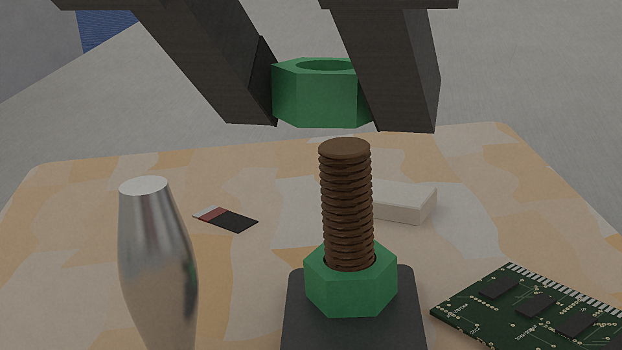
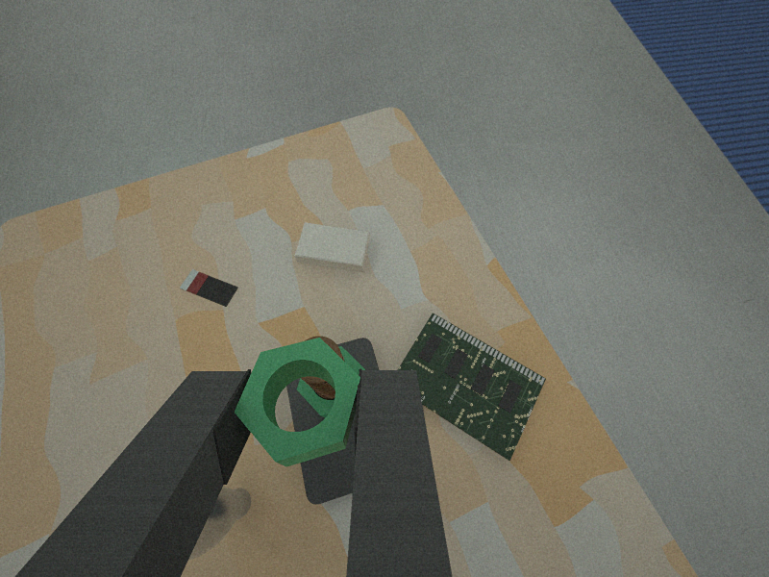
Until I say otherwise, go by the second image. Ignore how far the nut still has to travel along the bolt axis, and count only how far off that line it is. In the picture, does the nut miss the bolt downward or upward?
It misses downward in the picture.
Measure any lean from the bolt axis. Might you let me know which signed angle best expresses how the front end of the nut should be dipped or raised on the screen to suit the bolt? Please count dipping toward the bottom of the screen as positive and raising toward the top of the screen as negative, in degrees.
-7°
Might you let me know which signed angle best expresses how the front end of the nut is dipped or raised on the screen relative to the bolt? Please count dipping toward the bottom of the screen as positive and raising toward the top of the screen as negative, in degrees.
+7°
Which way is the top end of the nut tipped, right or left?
It's tipped right.
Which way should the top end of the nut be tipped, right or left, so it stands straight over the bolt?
It should be tipped left.
